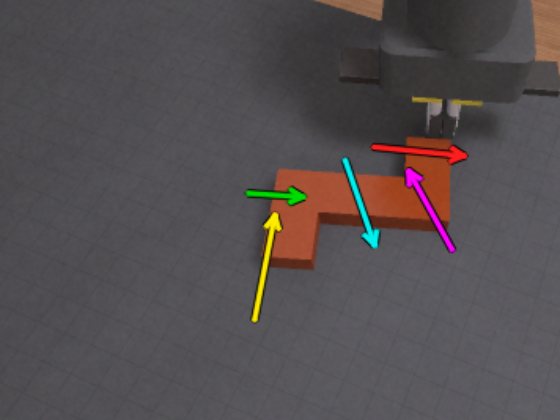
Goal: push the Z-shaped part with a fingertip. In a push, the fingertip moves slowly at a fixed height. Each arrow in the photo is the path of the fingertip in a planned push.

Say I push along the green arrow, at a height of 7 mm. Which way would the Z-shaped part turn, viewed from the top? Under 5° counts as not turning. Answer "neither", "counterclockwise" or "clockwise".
neither

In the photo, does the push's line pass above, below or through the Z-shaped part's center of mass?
Through it

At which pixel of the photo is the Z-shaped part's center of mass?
(362, 200)

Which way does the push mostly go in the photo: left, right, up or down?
right

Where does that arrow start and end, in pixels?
From (248, 193) to (303, 197)
